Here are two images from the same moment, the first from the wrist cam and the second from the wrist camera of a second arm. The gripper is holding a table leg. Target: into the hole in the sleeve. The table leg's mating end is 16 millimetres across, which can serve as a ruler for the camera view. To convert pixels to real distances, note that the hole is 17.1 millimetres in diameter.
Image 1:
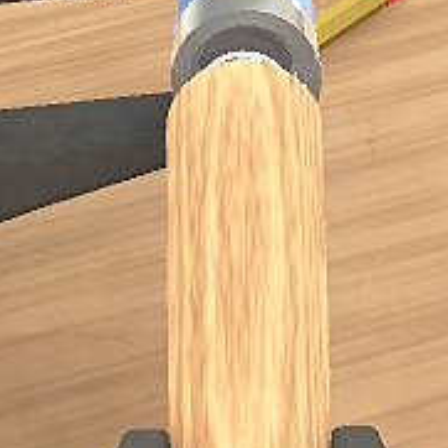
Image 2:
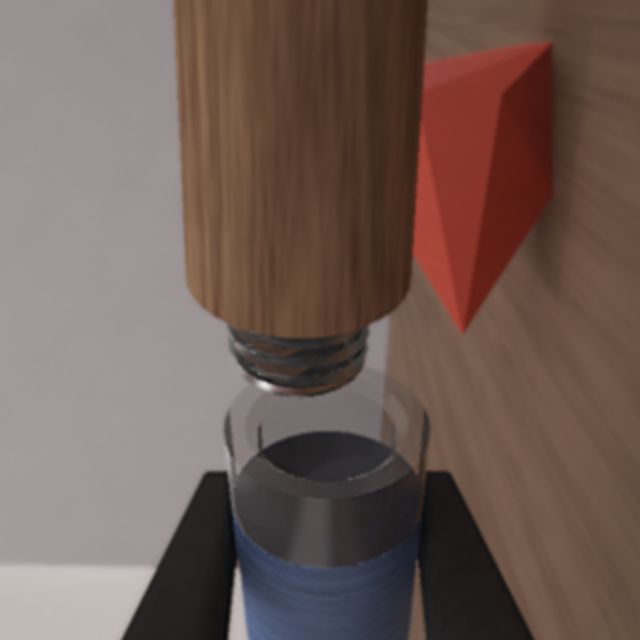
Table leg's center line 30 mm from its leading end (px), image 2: [300, 90]
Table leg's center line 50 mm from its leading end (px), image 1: [247, 293]
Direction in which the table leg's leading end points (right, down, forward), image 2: [-0.03, 0.73, 0.68]
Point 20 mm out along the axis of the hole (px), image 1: [247, 143]
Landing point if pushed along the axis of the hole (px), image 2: [300, 425]
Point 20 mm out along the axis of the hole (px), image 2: [326, 282]
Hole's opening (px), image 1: [246, 82]

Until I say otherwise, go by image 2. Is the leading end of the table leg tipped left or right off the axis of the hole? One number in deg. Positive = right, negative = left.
-1.8
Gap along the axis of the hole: 10 mm
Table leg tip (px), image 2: [298, 357]
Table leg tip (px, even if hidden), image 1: [243, 94]
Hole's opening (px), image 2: [326, 424]
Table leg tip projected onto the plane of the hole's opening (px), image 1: [242, 65]
